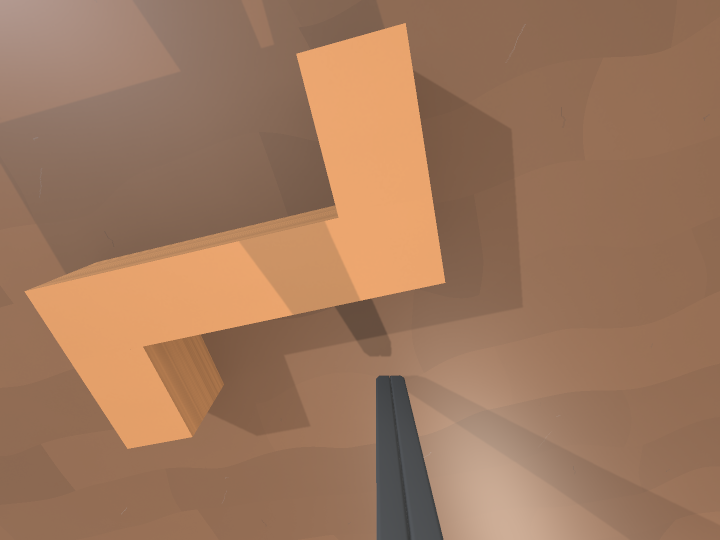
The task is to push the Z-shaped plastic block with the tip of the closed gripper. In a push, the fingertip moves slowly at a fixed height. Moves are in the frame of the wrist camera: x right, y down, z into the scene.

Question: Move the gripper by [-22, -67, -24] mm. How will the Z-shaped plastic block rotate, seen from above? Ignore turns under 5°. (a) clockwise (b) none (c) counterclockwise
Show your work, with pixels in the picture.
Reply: The push goes from [389, 378] to [327, 192].
In the picture, it goes mostly up.
The center of mass is at [248, 271]. Projected to the push's height, it's at [256, 263].
The push's line passes right of the center of mass.
Pushing up, right of the center of mass, turns it counterclockwise.
Answer: c

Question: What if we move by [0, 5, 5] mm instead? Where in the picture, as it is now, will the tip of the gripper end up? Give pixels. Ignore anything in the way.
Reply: [388, 386]

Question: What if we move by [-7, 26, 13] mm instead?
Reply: [371, 427]

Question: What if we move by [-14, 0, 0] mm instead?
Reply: [353, 378]

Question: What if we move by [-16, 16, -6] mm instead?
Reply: [347, 428]
